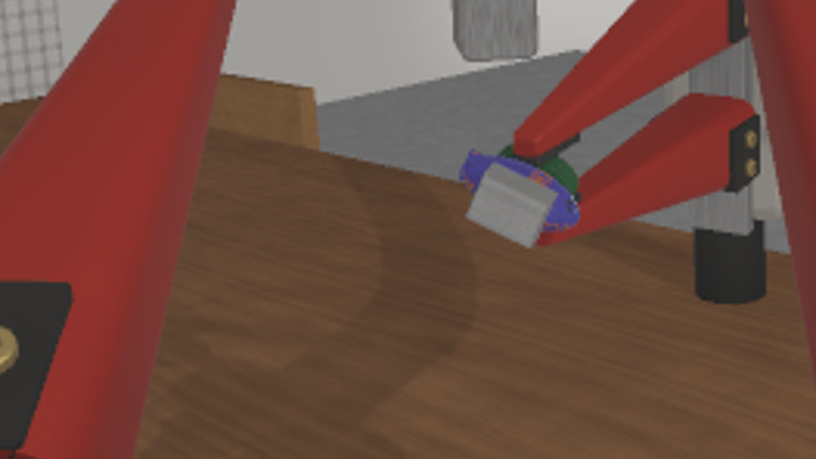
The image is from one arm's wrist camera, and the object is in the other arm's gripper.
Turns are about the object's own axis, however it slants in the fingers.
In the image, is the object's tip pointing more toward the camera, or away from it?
toward

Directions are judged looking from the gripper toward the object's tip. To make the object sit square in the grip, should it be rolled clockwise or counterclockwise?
clockwise

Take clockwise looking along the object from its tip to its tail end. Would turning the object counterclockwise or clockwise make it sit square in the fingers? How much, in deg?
counterclockwise, 25°

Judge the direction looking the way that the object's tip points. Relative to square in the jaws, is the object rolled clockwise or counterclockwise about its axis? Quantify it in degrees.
counterclockwise, 25°

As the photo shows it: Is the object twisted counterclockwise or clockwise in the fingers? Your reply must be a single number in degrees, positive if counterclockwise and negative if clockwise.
-25
